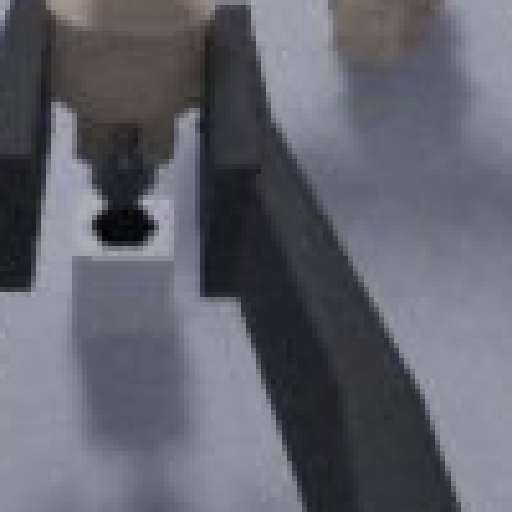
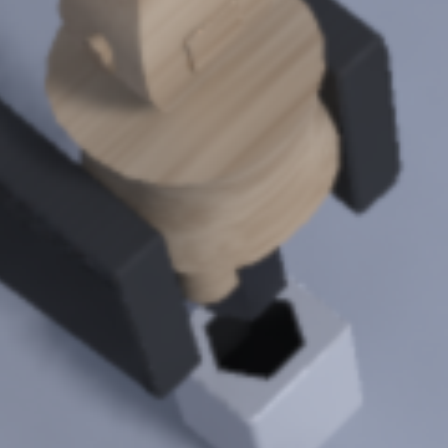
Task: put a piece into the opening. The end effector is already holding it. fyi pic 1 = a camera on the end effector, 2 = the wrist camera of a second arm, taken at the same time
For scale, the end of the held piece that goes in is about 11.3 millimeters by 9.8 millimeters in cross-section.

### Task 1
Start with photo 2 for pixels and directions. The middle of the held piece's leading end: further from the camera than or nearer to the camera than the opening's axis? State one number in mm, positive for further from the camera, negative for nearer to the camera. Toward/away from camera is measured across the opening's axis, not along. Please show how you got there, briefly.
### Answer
Photo 2: tip at (241, 284), opening at (254, 335)
Photo 1: tip at (122, 189), opening at (123, 226)
Let g be the gap along the axis, d the offset away from photo 2's camera, and s the offset to the right in photo 2
s ≈ 0.0 mm
In photo 2 it looks 5.8 mm out along the axis: 0.49 g + 0.87 d = 5.8
In photo 1 it looks 6.1 mm out along the axis: 0.71 g - 0.6 d + 0.38 s = 6.1
Solving: g = 9.6 mm, d = 1.2 mm
Final answer: 1.2
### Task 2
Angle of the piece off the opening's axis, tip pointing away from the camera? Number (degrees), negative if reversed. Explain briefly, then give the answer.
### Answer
Tip at (241, 284)
50 mm back along its center line: (169, 5)
If it were straight, that would be at (169, 5)
The difference has a component of 0.2 px further from the camera
At about 9.08 px/mm, that's 0.2 / 9.08 = 0.0 mm
Its upper end leans asin(0.0 / 50) = 0° that way
Final answer: 0
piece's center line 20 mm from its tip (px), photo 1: (126, 96)
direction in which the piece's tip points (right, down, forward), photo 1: [-0.09, 0.81, 0.58]
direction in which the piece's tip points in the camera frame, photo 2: [0.01, 0.35, 0.94]
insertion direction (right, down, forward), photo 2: [0.01, 0.35, 0.94]
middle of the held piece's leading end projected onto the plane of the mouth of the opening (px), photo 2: (251, 326)
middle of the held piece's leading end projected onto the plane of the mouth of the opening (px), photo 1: (120, 230)
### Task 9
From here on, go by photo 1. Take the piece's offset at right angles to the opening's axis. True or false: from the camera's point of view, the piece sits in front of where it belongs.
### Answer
True
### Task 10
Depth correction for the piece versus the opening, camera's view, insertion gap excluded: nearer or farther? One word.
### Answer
farther
